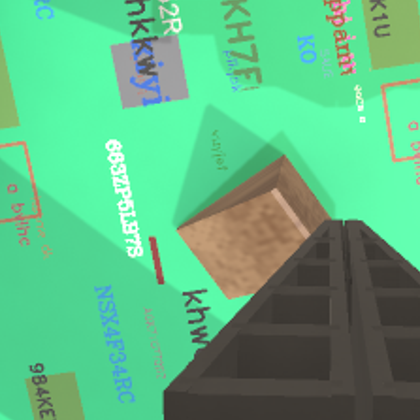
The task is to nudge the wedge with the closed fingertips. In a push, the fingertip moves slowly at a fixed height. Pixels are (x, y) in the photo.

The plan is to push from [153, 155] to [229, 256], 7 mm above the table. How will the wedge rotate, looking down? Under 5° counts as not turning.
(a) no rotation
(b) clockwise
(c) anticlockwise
c
